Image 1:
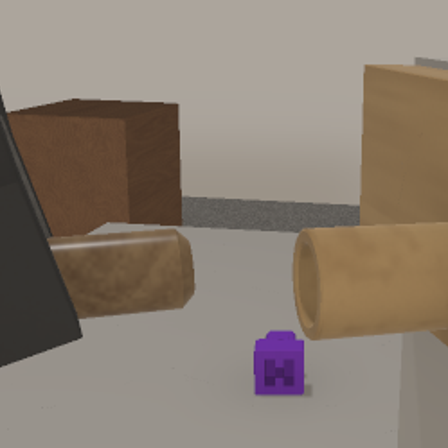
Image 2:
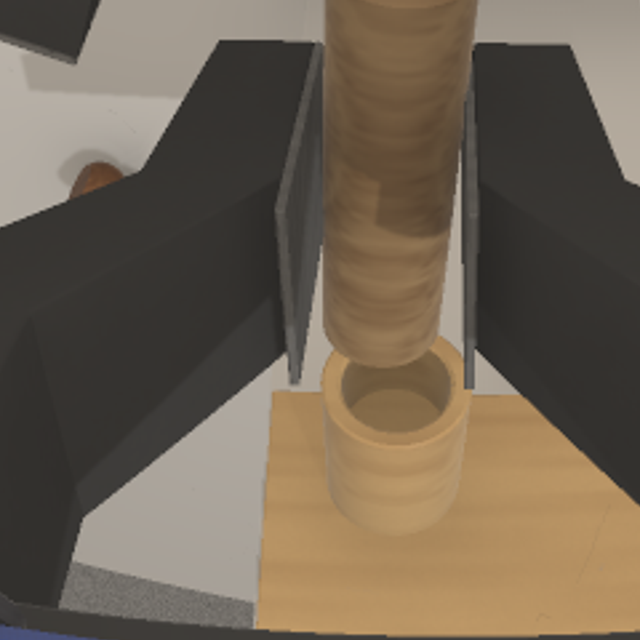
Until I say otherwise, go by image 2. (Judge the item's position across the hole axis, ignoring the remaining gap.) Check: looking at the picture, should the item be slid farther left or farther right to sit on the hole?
Farther right
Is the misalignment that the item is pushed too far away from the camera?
No
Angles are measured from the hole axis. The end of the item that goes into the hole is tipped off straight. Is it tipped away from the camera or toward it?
toward
